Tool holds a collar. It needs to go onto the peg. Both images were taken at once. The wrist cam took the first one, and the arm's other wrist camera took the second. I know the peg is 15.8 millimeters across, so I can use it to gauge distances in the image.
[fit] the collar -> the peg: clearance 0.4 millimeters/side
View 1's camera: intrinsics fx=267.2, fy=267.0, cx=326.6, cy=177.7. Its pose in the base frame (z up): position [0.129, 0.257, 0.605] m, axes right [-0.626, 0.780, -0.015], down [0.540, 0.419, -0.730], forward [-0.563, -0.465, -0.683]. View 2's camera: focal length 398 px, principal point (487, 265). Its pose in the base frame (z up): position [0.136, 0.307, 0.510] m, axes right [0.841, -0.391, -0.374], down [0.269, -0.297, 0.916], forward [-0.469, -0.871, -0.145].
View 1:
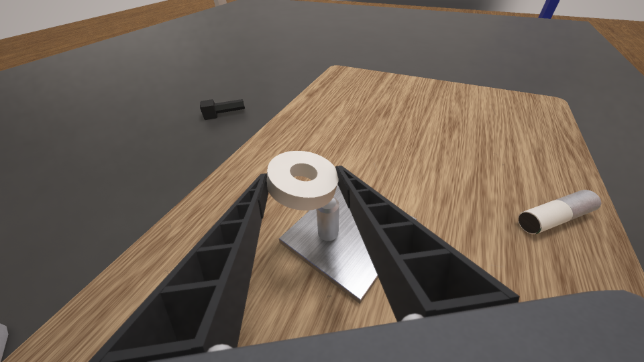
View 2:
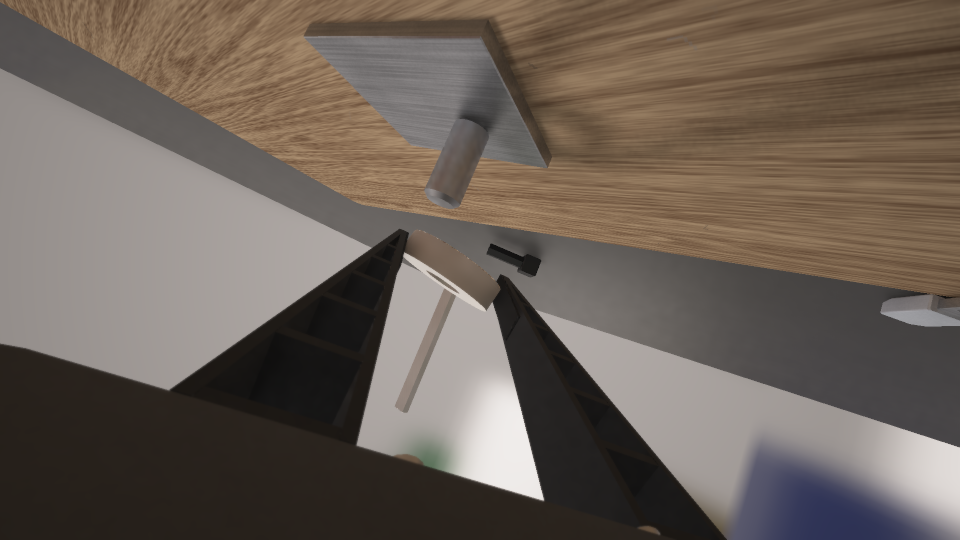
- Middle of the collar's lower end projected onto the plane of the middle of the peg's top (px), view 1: (303, 205)
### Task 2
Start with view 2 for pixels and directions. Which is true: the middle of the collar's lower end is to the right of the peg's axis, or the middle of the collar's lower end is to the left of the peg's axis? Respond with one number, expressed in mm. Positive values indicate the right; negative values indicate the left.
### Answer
15.9
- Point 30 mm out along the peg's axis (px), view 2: (410, 270)
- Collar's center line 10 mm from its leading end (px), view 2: (443, 280)
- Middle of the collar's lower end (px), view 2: (457, 260)
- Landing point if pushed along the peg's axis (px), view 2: (475, 219)
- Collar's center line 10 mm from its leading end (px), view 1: (303, 172)
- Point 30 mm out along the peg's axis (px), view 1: (326, 168)
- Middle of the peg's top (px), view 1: (327, 202)
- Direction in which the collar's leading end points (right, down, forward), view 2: [0.55, -0.81, 0.18]
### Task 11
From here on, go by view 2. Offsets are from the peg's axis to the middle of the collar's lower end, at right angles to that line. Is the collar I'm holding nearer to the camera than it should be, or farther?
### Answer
It's farther than it should be.
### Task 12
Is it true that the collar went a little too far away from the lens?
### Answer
Yes
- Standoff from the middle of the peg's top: 19.0 mm
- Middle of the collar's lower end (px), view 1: (301, 185)
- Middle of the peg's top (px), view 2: (440, 202)
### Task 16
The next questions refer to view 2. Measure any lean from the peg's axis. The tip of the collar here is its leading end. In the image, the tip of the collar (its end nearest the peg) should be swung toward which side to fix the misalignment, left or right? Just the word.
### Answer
left
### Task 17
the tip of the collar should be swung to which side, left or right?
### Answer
left
